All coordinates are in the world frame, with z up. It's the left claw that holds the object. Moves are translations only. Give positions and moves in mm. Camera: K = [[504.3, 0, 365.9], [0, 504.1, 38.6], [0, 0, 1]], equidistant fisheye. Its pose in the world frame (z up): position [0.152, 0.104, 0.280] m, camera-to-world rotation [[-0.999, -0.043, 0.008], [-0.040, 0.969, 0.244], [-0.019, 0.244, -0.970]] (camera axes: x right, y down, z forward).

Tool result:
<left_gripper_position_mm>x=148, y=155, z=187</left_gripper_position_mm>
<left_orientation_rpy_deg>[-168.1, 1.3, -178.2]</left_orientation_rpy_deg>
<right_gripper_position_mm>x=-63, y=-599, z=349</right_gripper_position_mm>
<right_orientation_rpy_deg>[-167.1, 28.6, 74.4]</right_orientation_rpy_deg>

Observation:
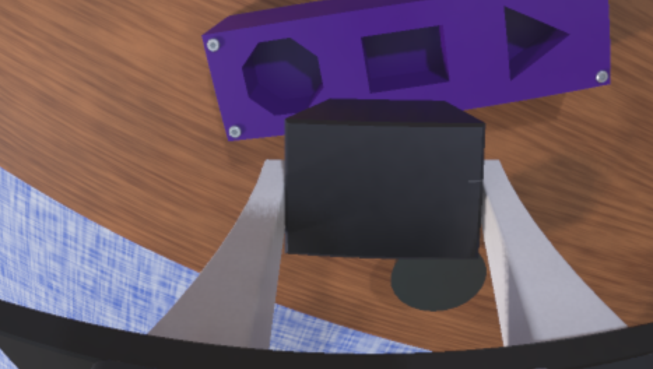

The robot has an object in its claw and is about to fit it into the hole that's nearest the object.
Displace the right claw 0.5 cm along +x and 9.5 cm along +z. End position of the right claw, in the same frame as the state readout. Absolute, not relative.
x=-58, y=-599, z=444

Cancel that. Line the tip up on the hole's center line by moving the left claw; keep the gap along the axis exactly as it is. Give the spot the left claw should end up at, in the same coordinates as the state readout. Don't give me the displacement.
x=137, y=150, z=187
